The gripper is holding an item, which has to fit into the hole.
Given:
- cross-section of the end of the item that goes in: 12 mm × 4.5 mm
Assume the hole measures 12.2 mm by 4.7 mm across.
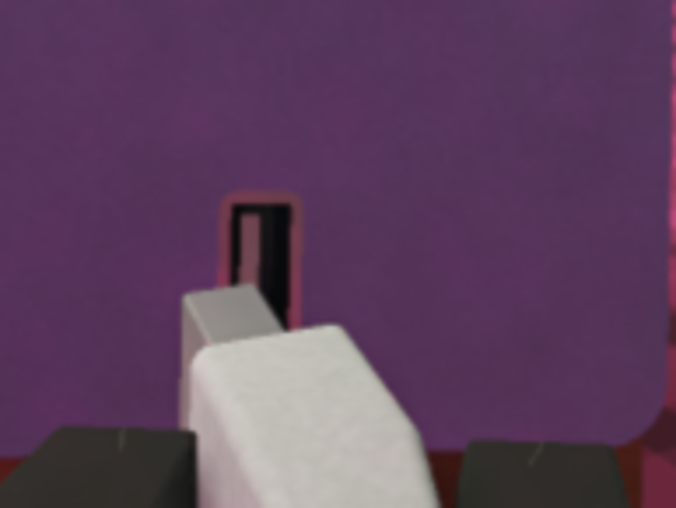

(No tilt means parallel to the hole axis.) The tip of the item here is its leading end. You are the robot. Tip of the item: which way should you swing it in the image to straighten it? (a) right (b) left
a
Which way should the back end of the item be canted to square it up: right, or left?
It should be canted left.
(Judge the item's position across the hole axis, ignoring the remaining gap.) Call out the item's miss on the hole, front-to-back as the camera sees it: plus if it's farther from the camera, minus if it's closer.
-3.6 mm
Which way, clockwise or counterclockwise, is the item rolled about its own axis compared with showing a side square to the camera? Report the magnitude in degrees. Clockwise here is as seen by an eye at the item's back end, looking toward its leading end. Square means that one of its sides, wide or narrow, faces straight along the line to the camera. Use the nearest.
26 degrees clockwise
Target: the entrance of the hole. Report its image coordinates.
x=259, y=281
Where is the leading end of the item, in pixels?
x=217, y=384
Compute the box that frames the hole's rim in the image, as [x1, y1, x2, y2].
[227, 202, 292, 360]
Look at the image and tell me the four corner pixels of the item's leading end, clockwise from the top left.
x=181, y=293, x=254, y=281, x=251, y=473, x=178, y=488
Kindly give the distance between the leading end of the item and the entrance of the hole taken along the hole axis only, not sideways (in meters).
0.0256
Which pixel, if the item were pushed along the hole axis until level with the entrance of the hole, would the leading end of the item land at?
x=263, y=234
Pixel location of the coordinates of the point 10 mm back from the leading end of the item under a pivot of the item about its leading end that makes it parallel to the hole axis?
x=191, y=467
